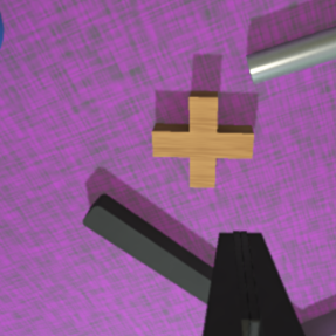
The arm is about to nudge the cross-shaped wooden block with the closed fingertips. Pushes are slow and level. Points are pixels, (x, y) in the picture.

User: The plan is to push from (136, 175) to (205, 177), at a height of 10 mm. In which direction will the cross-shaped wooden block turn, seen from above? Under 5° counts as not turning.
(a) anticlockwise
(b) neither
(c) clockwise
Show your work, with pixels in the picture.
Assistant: In the picture, it goes mostly right.
The center of mass is at (203, 140).
The push's line passes below the center of mass.
Pushing right, below the center of mass, turns it counterclockwise.
Answer: a
